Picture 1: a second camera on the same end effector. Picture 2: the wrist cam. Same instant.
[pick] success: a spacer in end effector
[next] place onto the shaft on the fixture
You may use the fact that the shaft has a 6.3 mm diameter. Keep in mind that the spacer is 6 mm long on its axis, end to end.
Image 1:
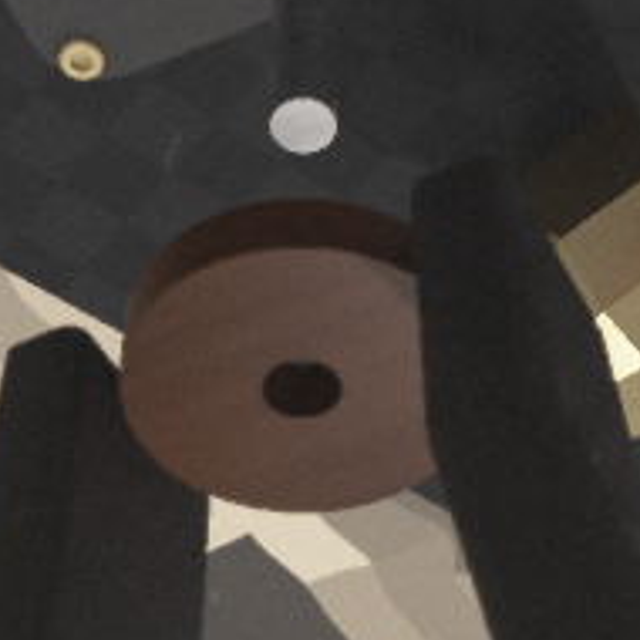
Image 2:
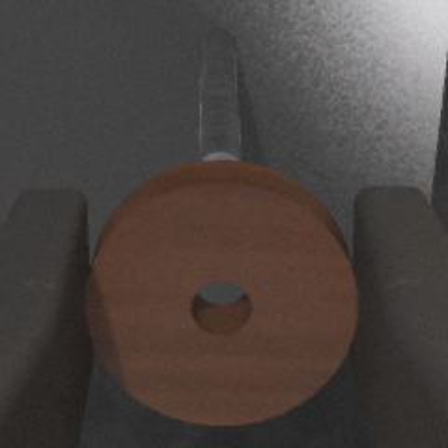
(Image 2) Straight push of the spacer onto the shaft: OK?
Yes. It's lined up and straight, so guide it straight on.
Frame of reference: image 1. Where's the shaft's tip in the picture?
[303, 126]
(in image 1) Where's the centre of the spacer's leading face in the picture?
[302, 336]
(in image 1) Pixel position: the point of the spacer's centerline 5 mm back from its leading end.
[302, 376]
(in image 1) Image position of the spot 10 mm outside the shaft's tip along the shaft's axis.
[302, 191]
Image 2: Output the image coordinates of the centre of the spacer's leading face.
[221, 278]
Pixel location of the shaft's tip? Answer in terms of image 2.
[220, 172]
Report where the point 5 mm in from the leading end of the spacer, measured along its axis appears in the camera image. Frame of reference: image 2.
[221, 301]
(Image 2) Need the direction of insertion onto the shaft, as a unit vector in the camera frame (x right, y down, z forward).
[0.02, -0.27, 0.96]
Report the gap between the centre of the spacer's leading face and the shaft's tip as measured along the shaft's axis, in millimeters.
29 mm
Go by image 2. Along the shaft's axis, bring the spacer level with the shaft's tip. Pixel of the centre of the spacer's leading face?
[219, 171]
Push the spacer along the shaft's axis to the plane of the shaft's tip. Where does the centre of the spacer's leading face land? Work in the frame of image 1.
[303, 127]
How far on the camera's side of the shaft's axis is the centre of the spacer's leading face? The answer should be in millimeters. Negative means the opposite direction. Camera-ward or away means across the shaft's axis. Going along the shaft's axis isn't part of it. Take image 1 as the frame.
0
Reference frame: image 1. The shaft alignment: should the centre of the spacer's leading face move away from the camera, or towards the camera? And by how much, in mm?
0 mm
